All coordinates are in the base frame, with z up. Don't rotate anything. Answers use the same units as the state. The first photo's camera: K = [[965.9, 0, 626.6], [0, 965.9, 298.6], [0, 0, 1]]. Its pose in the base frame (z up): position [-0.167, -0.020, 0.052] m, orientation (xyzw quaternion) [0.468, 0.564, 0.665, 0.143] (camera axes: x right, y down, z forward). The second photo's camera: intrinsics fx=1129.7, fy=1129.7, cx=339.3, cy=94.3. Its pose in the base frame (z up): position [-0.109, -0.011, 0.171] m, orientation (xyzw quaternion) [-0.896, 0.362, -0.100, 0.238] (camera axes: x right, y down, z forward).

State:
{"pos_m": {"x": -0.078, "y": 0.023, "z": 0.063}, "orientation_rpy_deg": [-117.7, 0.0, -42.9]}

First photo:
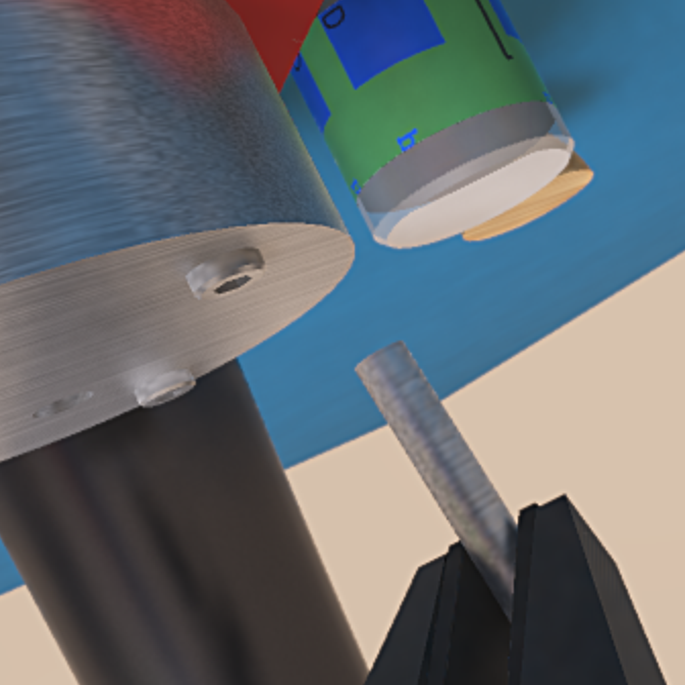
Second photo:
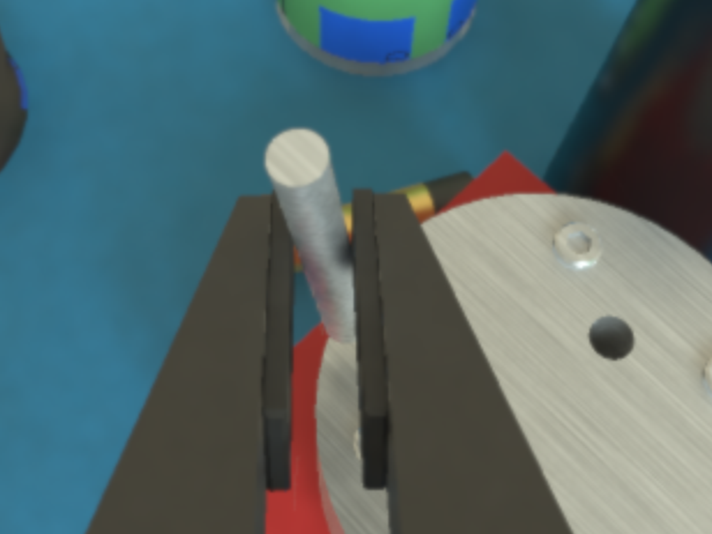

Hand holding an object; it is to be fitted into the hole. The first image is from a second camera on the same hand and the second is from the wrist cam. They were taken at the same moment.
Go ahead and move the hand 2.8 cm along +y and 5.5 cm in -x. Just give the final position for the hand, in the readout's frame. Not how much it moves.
{"x": -0.133, "y": 0.051, "z": 0.063}
